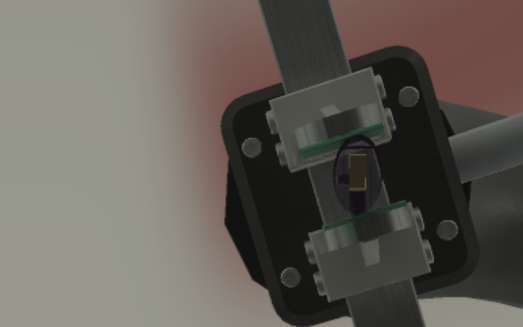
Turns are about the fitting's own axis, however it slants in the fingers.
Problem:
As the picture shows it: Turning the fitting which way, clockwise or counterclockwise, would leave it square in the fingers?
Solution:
Counterclockwise
